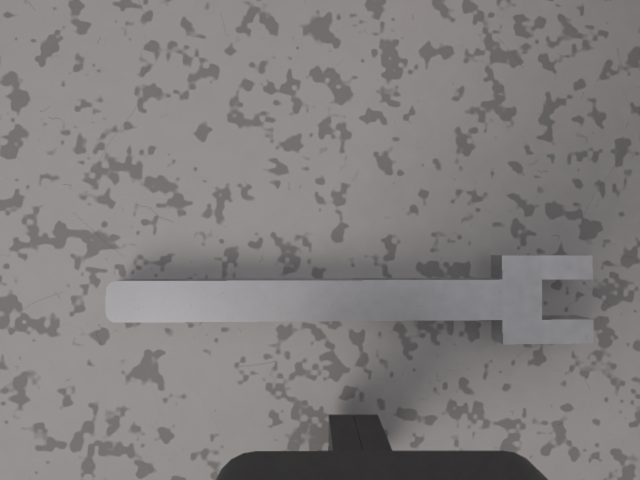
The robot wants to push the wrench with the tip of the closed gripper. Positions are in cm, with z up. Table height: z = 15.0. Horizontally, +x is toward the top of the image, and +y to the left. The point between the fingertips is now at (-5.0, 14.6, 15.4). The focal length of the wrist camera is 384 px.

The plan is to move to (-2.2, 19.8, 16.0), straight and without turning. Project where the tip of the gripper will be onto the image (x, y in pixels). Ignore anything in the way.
(209, 372)

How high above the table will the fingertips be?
1.0 cm

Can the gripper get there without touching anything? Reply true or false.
true
